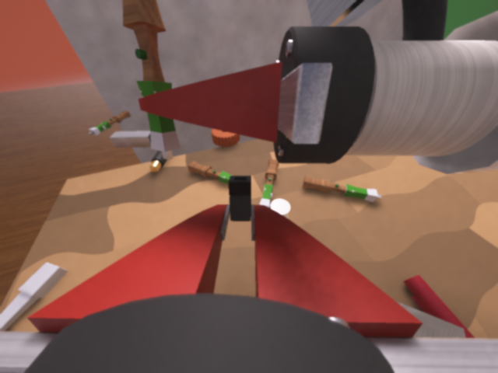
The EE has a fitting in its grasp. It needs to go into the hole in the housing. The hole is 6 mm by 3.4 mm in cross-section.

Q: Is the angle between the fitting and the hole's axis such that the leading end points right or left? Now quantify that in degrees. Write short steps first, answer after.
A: Leading end at (168, 158)
50 mm back along its center line: (149, 53)
If it were straight, that would be at (147, 54)
The difference has a component of 3.2 px right
At about 2.4 px/mm, that's 3.2 / 2.4 = 1.3 mm
Its back end leans asin(1.3 / 50) = 1° that way, so its leading end points left
Answer: 1° left
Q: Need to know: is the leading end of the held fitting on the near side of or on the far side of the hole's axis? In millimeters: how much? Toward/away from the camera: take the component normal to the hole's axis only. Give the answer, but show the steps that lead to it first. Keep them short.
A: Leading end at (168, 158), hole at (240, 178)
Gap along the axis ≈ 4.2 mm
Pushed straight in, it lands at (169, 165)
Its miss has a component of 19.0 px to the far side
Scale that way ≈ 0.62 px/mm
Offset = 19.0 / 0.62 = 30.6 mm
Answer: 30.6 mm to the far side
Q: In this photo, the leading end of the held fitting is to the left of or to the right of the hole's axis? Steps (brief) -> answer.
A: Leading end at (168, 158), hole at (240, 178)
Gap along the axis ≈ 4.2 mm
Pushed straight in, it lands at (169, 165)
Its miss has a component of 68.2 px left
Scale that way ≈ 1.89 px/mm
Offset = 68.2 / 1.89 = 36.1 mm
Answer: Left
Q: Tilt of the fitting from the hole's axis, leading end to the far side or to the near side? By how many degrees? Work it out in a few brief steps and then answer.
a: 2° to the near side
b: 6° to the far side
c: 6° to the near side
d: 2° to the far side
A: Leading end at (168, 158)
50 mm back along its center line: (149, 53)
If it were straight, that would be at (147, 54)
The difference has a component of 1.4 px to the near side
At about 0.72 px/mm, that's 1.4 / 0.72 = 1.9 mm
Its back end leans asin(1.9 / 50) = 2° that way, so its leading end points to the far side
Answer: d
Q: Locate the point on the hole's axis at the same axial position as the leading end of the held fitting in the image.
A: (240, 170)
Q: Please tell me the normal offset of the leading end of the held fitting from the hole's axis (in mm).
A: 47.3
